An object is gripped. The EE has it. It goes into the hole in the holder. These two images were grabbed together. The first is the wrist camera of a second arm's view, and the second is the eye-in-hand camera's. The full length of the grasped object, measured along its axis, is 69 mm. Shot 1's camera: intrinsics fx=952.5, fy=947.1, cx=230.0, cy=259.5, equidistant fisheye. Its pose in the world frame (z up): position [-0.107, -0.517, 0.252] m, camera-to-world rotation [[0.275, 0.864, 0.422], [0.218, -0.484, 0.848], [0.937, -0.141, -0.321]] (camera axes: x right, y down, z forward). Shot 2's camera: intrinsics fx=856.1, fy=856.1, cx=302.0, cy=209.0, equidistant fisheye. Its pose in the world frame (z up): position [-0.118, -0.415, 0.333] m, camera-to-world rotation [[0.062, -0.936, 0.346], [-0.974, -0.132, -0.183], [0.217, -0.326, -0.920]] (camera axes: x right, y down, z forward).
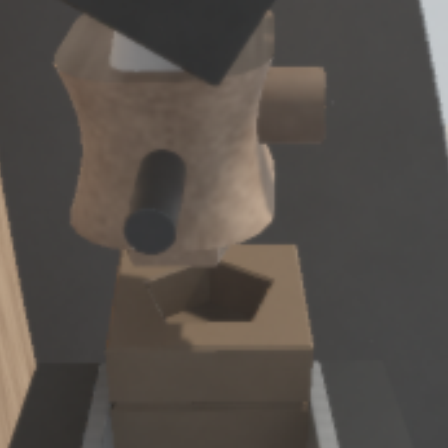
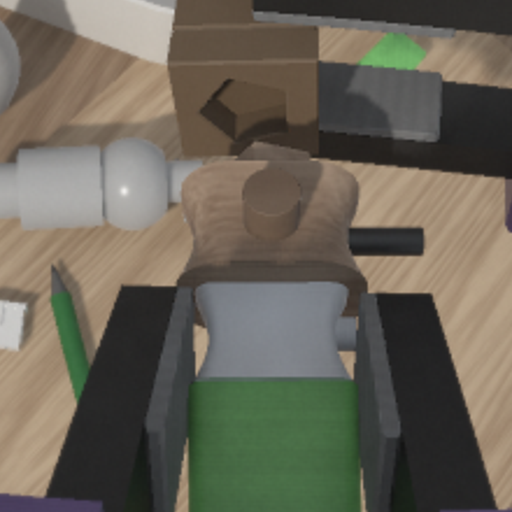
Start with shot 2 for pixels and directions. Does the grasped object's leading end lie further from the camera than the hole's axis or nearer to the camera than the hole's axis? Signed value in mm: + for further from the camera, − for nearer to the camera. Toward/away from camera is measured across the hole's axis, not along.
2.8
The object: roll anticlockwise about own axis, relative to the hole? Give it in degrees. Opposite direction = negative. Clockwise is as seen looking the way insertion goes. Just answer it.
-3
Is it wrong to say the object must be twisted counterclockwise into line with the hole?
No
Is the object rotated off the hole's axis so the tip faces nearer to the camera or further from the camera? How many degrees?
1° nearer
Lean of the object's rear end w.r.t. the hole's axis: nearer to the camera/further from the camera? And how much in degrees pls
1° further
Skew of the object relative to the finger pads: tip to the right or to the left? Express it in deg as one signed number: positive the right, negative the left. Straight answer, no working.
-2
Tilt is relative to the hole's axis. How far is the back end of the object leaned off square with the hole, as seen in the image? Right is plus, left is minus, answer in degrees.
2°
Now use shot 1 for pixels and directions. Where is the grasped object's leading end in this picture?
[178, 237]
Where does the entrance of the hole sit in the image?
[209, 290]
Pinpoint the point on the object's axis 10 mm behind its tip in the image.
[174, 151]
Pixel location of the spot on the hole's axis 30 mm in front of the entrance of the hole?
[208, 33]
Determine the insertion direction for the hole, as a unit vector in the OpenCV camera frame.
[-0.01, 0.87, 0.50]
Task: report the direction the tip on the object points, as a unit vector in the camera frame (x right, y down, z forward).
[0.02, 0.85, 0.52]
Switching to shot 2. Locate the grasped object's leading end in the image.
[269, 169]
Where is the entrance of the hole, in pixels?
[246, 112]
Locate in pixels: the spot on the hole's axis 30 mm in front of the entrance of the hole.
[238, 277]
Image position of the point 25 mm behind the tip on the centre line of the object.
[271, 316]
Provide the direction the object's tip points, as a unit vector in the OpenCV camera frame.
[-0.03, -0.82, 0.58]
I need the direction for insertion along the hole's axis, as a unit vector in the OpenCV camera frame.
[0.00, -0.80, 0.60]
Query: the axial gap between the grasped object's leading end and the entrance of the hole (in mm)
8.8
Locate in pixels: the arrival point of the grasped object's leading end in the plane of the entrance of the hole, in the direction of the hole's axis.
[271, 125]
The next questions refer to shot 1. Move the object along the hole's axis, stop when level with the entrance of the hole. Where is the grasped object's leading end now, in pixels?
[180, 308]
